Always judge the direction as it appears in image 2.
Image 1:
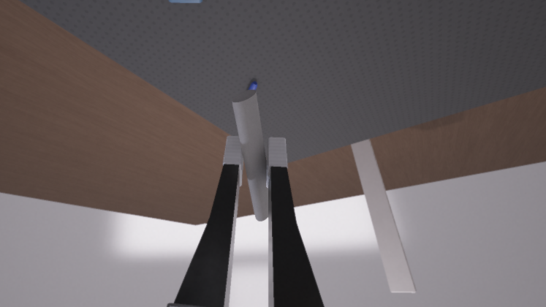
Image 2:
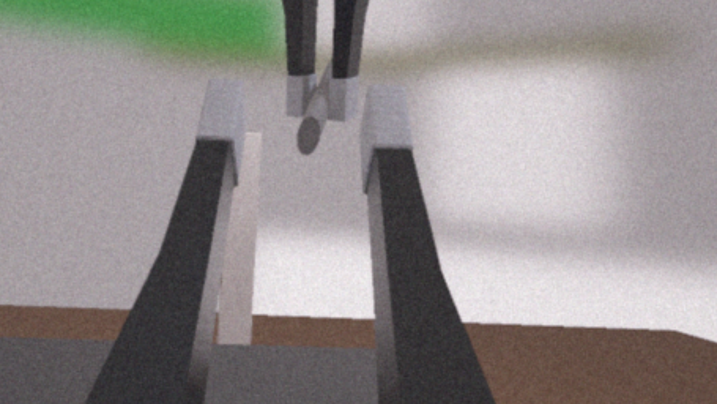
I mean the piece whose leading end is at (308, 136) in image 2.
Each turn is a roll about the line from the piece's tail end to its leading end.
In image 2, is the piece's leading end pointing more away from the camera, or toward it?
Toward
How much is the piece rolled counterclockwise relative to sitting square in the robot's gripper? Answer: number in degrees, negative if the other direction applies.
-15
